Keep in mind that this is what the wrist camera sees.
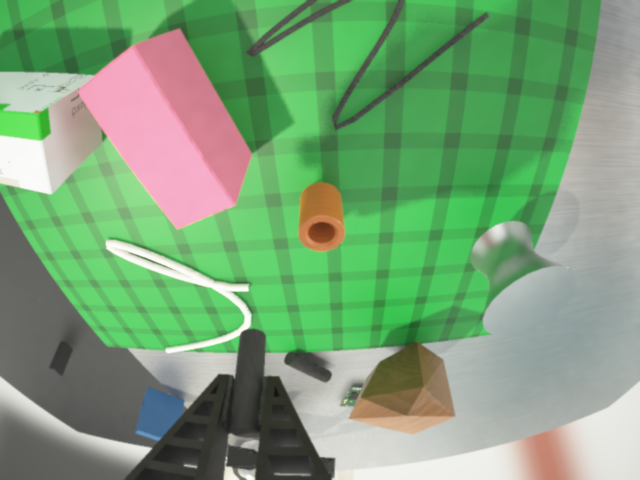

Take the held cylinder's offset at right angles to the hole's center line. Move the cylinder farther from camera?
No
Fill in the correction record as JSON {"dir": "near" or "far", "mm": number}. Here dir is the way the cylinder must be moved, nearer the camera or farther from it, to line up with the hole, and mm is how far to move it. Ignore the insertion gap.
{"dir": "near", "mm": 31.1}
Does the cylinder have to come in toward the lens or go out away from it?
in
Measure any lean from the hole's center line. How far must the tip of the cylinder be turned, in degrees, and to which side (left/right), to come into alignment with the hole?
2 degrees, right
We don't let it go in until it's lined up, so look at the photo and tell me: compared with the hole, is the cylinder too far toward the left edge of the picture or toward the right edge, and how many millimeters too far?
Toward the left edge, 24.1 mm
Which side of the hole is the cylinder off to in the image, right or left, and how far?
Left, 24.1 mm
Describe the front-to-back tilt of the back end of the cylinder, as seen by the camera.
Leaning toward the camera
